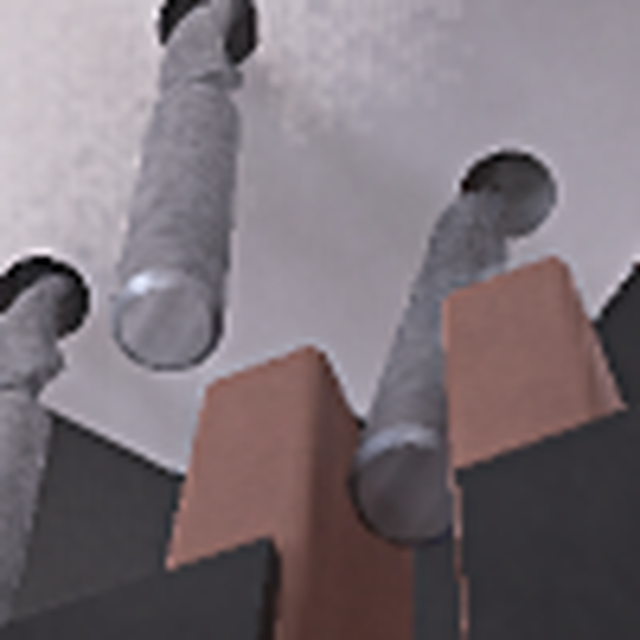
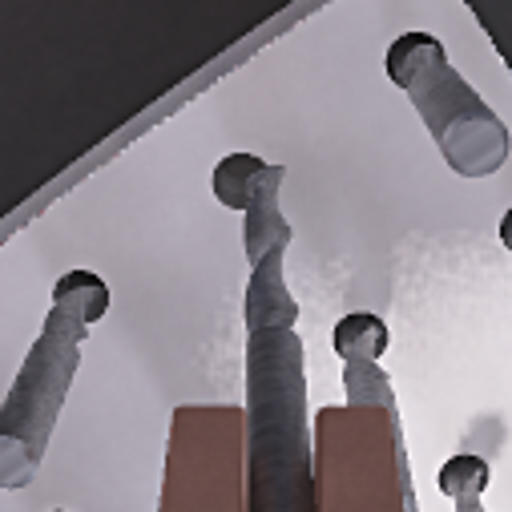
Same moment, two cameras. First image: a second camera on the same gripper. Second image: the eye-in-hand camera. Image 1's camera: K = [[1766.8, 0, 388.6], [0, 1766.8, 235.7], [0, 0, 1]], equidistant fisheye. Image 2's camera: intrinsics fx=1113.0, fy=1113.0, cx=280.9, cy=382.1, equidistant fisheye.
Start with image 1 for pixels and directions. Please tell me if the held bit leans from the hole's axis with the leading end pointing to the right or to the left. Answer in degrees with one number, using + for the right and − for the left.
+5
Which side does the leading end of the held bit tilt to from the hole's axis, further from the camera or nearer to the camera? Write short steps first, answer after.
If it were straight, the held bit would be seen about 27° from end-on
It's seen about 12° from end-on
Its rear end leans 27 - 12 = 15° nearer to the camera, so its leading end points further from the camera
Answer: further
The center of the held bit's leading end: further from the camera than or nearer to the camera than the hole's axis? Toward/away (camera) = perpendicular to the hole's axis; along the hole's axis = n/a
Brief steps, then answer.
Image 1: leading end at (475,221), hole at (507,196)
Image 2: leading end at (265,177), hole at (241,181)
Let g be the gap along the axis, d the offset away from image 1's camera, and s the offset to the right in image 1
s ≈ -3.5 mm
In image 1 it looks 1.6 mm out along the axis: 0.44 g + 0.9 d + 0.02 s = 1.6
In image 2 it looks -1.2 mm out along the axis: 0.27 g - 0.96 d - 0.03 s = -1.2
Solving: g = 0.6 mm, d = 1.5 mm
Answer: further
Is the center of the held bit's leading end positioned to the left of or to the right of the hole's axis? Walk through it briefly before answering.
Leading end at (475,221), hole at (507,196)
Gap along the axis ≈ 0.7 mm
Pushed straight in, it lands at (474,217)
Its miss has a component of 36.6 px to the left
Scale that way ≈ 10.32 px/mm
Offset = 36.6 / 10.32 = 3.5 mm
Answer: left
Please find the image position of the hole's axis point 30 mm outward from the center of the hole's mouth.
(545,352)
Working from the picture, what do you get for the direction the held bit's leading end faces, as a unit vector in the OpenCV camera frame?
[0.10, -0.21, 0.97]
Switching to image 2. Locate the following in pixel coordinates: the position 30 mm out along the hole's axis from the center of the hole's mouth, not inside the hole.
(234,241)
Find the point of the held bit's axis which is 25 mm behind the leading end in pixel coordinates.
(270,270)
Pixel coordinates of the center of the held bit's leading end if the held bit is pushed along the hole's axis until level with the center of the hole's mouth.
(265,176)
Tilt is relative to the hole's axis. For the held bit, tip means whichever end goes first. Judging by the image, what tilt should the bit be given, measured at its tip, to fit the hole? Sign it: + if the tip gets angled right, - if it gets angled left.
4°
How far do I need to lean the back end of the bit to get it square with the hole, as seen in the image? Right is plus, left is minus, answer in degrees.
-4°
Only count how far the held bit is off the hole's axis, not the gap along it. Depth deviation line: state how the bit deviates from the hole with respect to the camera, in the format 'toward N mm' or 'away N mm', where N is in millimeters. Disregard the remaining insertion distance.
toward 1.3 mm
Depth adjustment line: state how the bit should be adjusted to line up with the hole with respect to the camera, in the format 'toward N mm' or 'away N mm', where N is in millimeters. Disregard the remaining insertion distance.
away 1.3 mm
